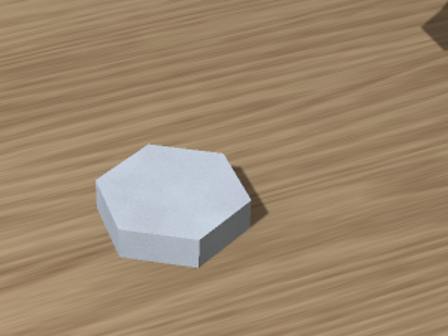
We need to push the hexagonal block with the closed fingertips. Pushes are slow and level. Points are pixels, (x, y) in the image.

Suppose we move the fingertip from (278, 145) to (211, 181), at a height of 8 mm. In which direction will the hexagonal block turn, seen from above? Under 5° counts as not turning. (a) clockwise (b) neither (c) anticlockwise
b
